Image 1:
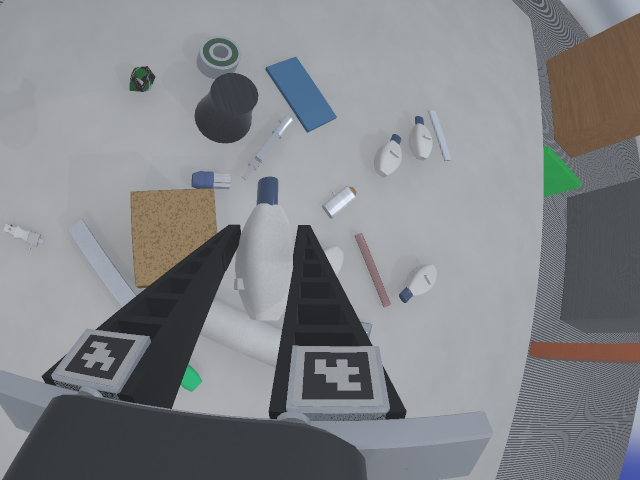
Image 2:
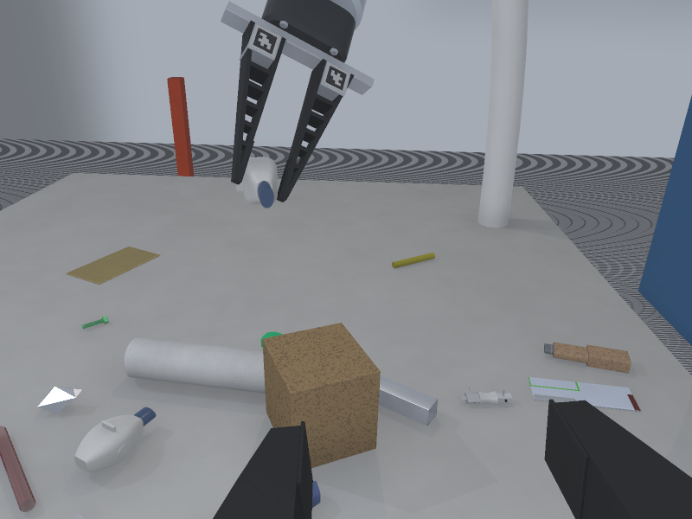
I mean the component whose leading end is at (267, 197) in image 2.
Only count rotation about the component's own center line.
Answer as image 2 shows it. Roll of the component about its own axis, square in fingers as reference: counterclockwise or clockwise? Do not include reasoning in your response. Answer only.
counterclockwise
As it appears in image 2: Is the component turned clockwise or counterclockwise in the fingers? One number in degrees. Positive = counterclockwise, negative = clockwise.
26
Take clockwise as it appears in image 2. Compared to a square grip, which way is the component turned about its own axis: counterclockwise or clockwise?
counterclockwise
